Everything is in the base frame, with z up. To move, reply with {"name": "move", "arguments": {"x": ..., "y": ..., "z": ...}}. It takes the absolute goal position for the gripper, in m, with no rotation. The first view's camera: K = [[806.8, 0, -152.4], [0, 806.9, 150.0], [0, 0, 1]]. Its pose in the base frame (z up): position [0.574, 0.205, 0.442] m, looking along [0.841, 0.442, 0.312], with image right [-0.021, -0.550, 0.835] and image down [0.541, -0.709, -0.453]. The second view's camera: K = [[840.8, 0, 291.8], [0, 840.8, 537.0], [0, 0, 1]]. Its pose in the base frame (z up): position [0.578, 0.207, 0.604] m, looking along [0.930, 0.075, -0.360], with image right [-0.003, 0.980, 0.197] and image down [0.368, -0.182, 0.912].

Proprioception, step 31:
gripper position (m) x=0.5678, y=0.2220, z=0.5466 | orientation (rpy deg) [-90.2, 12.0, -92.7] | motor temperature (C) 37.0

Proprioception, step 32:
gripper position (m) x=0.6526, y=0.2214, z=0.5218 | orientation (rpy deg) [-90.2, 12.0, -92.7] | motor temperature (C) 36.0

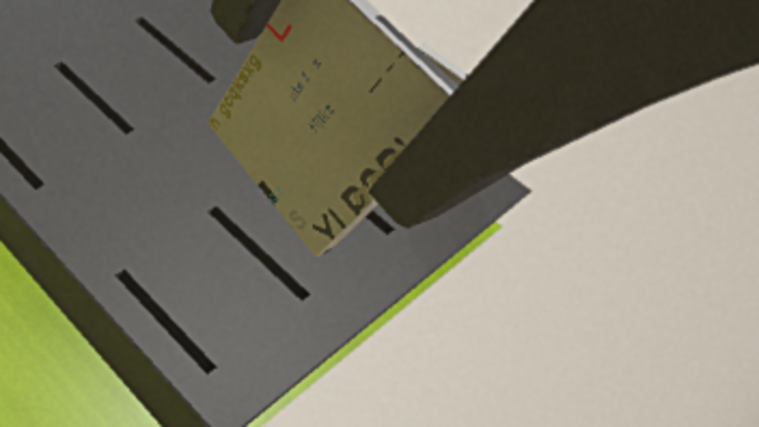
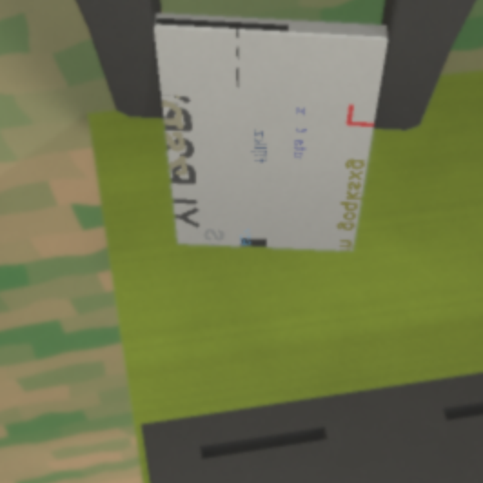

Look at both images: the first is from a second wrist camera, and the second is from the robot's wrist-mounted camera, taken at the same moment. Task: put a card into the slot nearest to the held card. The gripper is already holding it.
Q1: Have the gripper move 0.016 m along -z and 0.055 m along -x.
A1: {"name": "move", "arguments": {"x": 0.5976, "y": 0.2214, "z": 0.5058}}
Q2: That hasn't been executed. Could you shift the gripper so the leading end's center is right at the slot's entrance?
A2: {"name": "move", "arguments": {"x": 0.7045, "y": 0.2191, "z": 0.5251}}
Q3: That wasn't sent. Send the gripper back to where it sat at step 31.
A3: {"name": "move", "arguments": {"x": 0.5678, "y": 0.2220, "z": 0.5466}}
